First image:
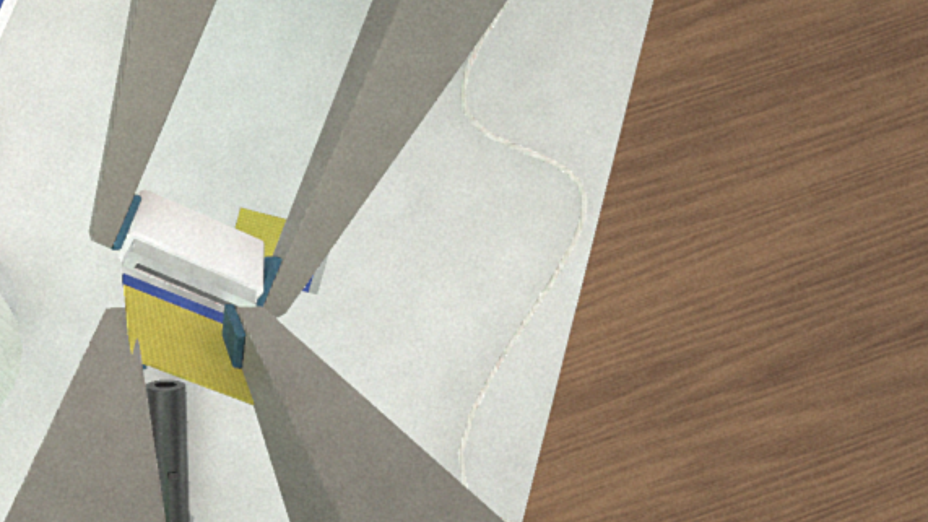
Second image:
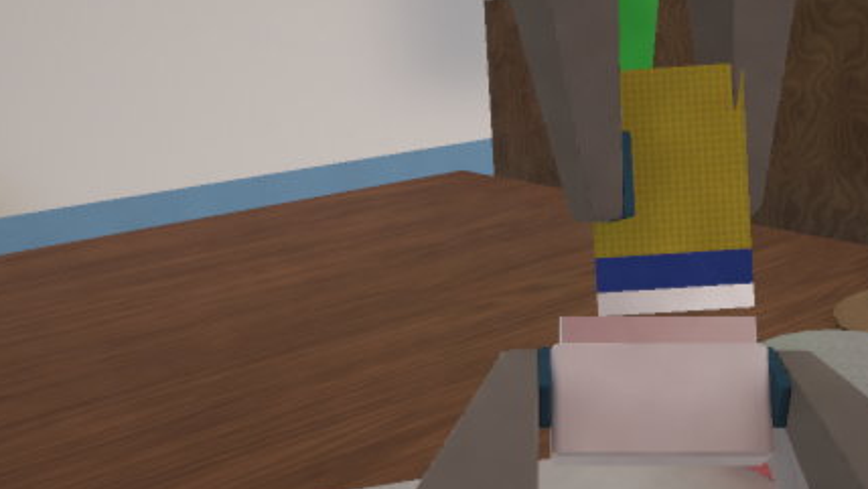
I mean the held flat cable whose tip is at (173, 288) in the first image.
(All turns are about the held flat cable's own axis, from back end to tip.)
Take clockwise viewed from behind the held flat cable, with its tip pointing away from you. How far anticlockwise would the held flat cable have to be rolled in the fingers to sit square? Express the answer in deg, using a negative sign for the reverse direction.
23.9
